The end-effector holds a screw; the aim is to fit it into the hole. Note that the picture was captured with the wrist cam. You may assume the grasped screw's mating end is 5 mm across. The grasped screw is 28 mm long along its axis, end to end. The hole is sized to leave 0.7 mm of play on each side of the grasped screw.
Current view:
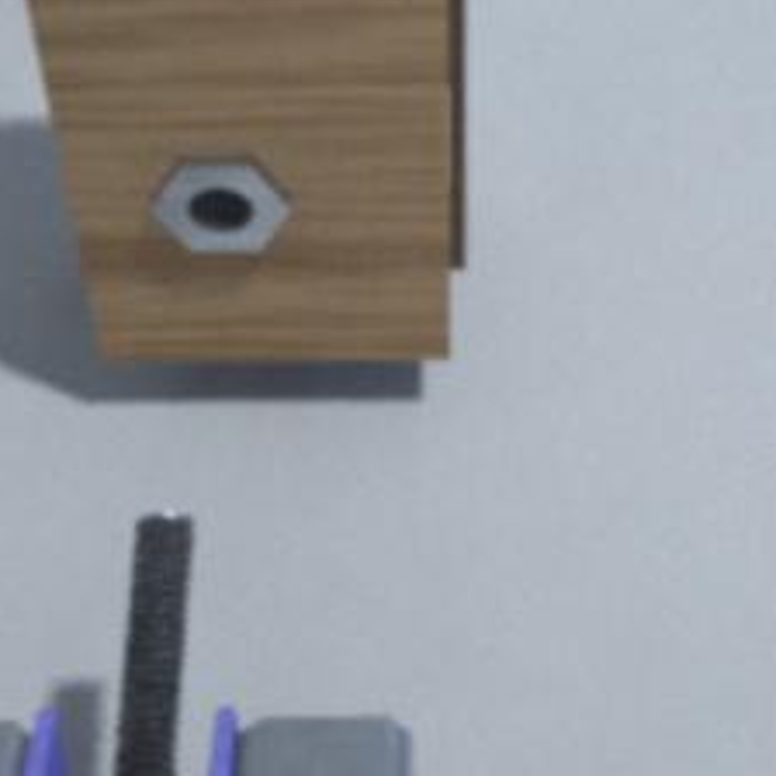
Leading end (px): (166, 520)
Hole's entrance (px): (220, 210)
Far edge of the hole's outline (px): (217, 232)
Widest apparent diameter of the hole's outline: 67 px
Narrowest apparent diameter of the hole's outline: 45 px
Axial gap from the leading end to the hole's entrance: 33 mm
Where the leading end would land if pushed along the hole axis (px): (212, 208)
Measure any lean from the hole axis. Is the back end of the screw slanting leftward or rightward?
It slants rightward.
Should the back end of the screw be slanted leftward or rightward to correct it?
It should be slanted leftward.
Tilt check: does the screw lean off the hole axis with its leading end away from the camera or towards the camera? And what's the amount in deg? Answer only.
16.5° towards
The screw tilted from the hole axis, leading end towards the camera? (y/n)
Yes
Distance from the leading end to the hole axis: 1 mm
